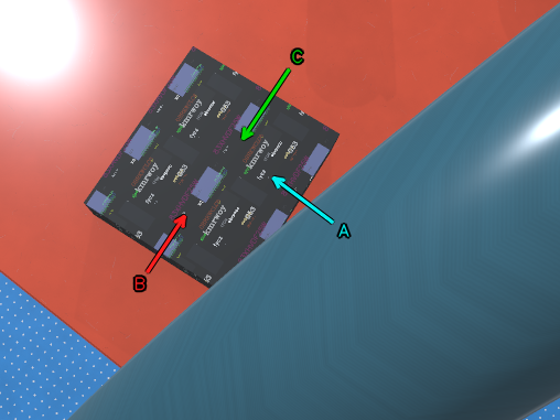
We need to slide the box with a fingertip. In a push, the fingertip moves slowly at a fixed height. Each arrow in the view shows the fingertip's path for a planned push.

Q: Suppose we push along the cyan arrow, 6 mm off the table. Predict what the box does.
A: It slides, and turns counterclockwise by about 10° (seen from above).
